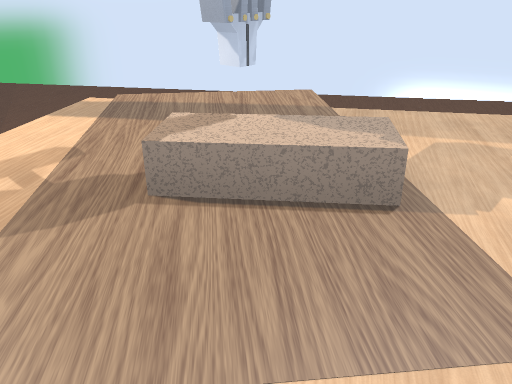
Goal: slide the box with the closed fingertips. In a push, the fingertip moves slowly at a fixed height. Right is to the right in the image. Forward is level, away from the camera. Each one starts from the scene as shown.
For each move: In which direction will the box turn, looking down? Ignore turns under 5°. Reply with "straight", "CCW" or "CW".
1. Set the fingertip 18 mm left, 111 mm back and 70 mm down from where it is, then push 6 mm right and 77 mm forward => CW
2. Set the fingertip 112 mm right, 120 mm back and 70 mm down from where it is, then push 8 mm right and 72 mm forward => CCW
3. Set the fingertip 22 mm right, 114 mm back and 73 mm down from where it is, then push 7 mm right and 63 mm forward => straight
